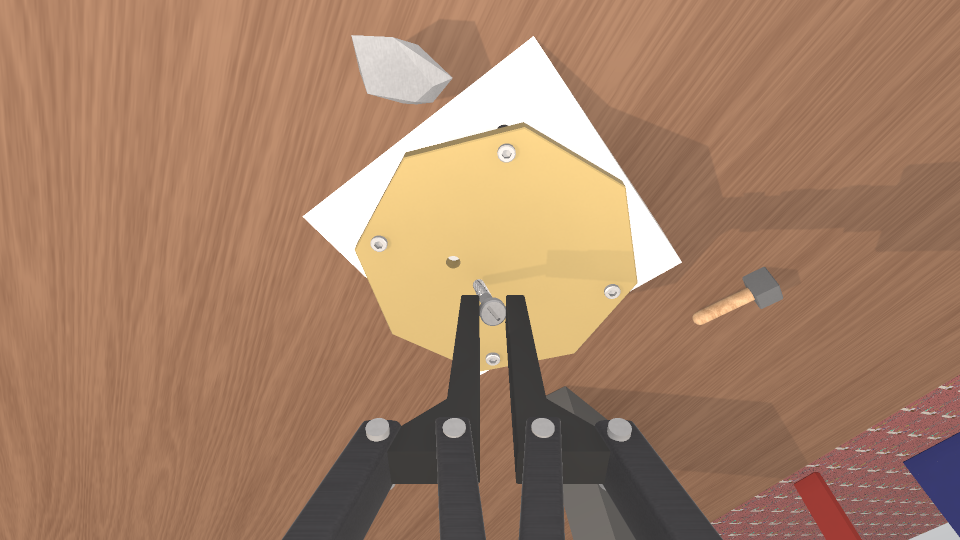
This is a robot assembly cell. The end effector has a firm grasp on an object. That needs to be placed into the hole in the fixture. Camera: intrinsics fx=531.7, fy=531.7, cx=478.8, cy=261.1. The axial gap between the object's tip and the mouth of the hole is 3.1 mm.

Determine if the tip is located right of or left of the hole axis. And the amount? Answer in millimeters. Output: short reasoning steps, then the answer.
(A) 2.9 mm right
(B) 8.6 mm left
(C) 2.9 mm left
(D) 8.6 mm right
Tip at (478, 284), hole at (453, 262)
Gap along the axis ≈ 3.1 mm
Pushed straight in, it lands at (478, 279)
Its miss has a component of 26.0 px right
Scale that way ≈ 3.03 px/mm
Offset = 26.0 / 3.03 = 8.6 mm
Final answer: D

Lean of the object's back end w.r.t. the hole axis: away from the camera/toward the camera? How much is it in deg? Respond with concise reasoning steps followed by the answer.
Tip at (478, 284)
20 mm back along its center line: (488, 303)
If it were straight, that would be at (478, 322)
The difference has a component of 17.0 px toward the camera
At about 2.71 px/mm, that's 17.0 / 2.71 = 6.3 mm
Its back end leans asin(6.3 / 20) = 18° that way, so its tip points away from the camera
Final answer: Toward, 18°

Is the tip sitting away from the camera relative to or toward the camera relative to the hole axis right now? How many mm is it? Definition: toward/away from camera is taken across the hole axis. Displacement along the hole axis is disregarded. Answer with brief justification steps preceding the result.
Tip at (478, 284), hole at (453, 262)
Gap along the axis ≈ 3.1 mm
Pushed straight in, it lands at (478, 279)
Its miss has a component of 16.4 px away from the camera
Scale that way ≈ 2.54 px/mm
Offset = 16.4 / 2.54 = 6.5 mm
Final answer: Away, 6.5 mm

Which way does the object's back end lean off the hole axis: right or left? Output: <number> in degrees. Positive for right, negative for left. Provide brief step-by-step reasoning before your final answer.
Tip at (478, 284)
20 mm back along its center line: (488, 303)
If it were straight, that would be at (478, 322)
The difference has a component of 9.0 px right
At about 3.39 px/mm, that's 9.0 / 3.39 = 2.7 mm
Its back end leans asin(2.7 / 20) = 8° that way, so its tip points left
Final answer: 8

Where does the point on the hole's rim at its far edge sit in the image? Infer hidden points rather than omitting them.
(453, 268)

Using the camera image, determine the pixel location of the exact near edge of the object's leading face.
(478, 278)

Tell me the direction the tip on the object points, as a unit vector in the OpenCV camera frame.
[-0.15, -0.23, 0.96]

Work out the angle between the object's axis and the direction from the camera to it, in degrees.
18°

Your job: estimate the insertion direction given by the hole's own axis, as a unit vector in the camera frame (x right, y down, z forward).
[0.00, -0.53, 0.85]

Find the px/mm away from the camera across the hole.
2.6

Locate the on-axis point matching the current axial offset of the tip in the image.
(452, 267)

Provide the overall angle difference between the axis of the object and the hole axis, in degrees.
20°
